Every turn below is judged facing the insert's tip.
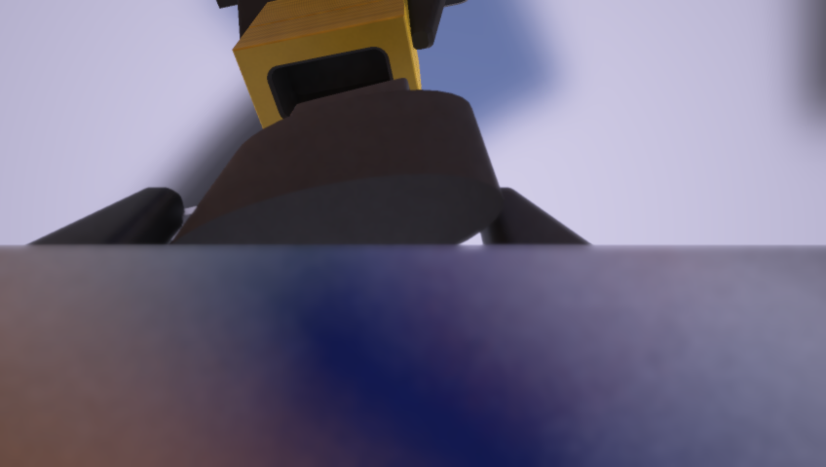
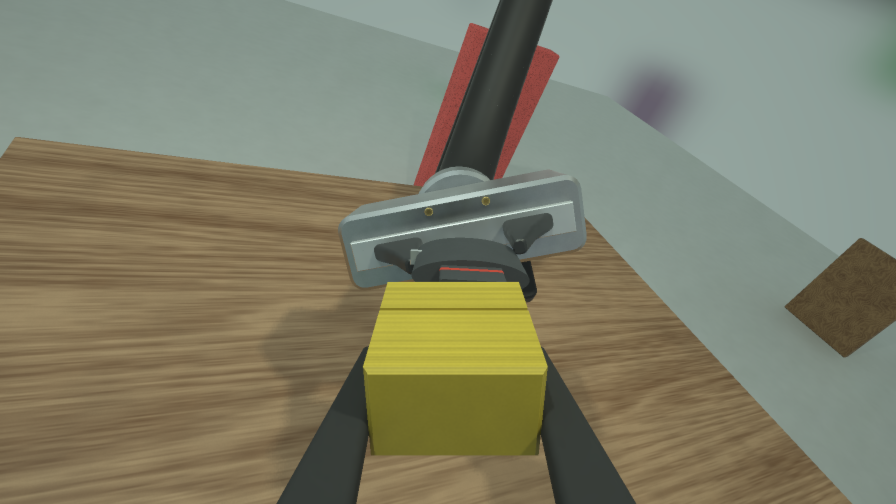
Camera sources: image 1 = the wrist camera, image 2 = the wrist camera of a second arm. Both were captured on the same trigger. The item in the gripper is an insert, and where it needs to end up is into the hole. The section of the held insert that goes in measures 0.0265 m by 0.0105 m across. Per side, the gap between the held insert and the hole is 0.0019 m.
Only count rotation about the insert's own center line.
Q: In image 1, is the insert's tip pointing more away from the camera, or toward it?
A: Away
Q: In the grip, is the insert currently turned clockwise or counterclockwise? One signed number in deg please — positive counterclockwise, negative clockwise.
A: -14
